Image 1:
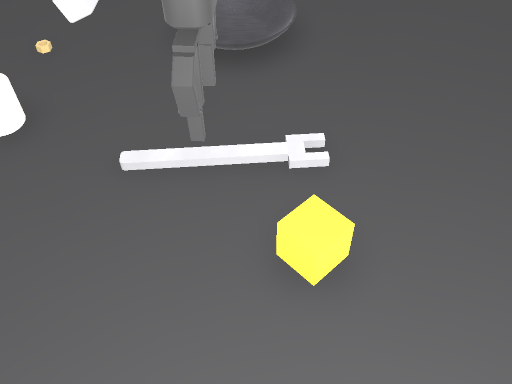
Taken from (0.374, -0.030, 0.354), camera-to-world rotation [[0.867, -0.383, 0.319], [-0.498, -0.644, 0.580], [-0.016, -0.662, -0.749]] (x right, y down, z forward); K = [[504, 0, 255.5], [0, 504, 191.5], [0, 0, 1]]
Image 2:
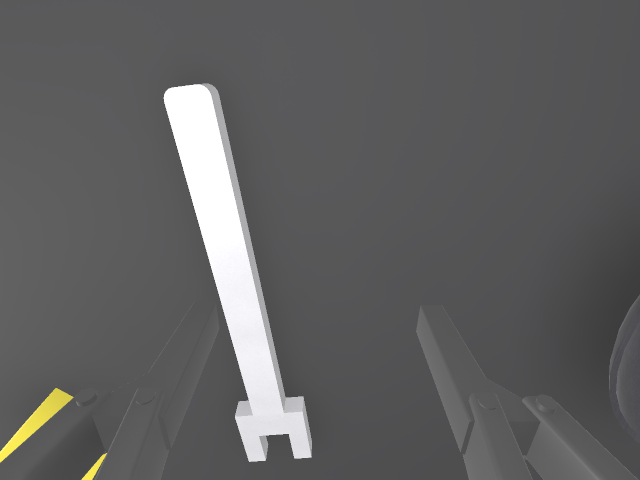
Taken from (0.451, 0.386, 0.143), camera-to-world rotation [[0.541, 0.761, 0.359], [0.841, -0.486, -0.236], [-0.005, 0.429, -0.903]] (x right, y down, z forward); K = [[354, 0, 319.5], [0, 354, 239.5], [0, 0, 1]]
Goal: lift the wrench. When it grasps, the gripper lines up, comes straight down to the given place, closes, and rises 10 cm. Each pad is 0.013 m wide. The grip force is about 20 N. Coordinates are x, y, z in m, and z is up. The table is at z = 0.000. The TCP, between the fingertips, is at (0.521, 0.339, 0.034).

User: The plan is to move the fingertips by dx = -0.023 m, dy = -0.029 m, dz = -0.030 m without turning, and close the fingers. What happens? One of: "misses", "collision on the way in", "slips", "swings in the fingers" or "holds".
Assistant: holds

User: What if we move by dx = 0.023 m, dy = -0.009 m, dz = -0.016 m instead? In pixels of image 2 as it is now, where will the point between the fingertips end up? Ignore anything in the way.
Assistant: (330, 339)

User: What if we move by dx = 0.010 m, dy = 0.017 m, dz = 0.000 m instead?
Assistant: (369, 316)

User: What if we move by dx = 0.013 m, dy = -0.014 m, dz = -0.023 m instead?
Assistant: (308, 316)

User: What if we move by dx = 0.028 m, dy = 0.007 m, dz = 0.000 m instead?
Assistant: (369, 357)

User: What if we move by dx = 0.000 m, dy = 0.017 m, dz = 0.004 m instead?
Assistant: (357, 303)

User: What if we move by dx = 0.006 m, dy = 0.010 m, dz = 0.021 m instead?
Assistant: (352, 357)

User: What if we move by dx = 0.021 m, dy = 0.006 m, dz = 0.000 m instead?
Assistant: (359, 347)

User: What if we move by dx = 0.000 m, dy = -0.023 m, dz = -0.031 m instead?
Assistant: (277, 297)
